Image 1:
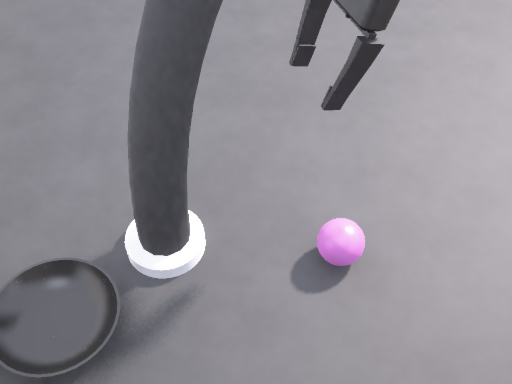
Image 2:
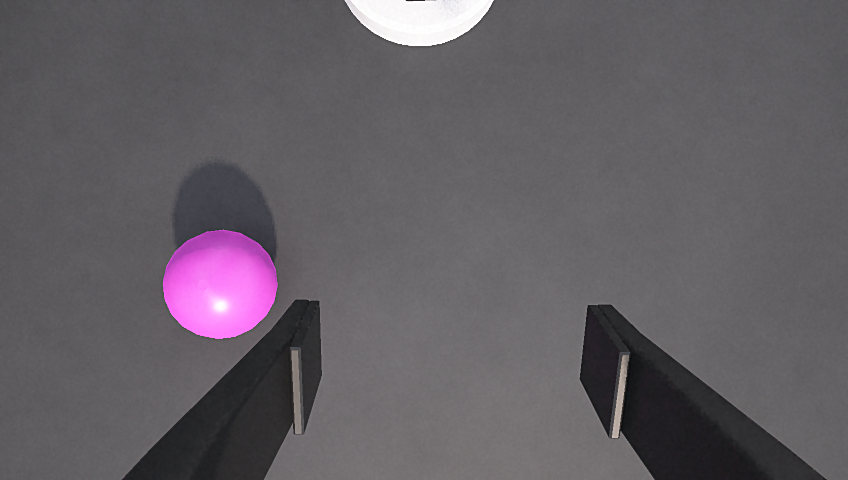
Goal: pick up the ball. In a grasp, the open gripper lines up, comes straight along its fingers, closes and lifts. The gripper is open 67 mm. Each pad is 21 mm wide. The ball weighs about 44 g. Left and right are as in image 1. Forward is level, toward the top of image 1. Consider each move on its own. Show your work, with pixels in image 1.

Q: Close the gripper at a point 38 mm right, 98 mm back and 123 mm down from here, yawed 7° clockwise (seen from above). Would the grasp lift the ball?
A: Open fingertips: (337, 208) and (360, 257)
Their height above the table: 43 mm
Way in: clear.
The fingers overlap it by 8 mm from their tips.
They meet a corner or a slope.
That's too steep for friction to hold.
Answer: No.

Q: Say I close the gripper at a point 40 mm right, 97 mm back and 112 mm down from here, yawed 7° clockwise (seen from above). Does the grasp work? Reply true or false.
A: Open fingertips: (339, 202) and (362, 250)
Their height above the table: 54 mm
Way in: clear.
Between the pads: nothing. They close 3 mm short of it.
Answer: false

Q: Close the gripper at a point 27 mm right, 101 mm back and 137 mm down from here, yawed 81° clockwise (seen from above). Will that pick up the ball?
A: Open fingertips: (312, 256) and (361, 229)
Their height above the table: 28 mm
Way in: clear.
The fingers overlap it by 24 mm from their tips.
Width at the pads: 51 mm
Once gripped, the pads press on it about 10° from head-on.
Weight: about 44 g
Center of mass: (340, 242)
The pads can hold that.
Answer: Yes.
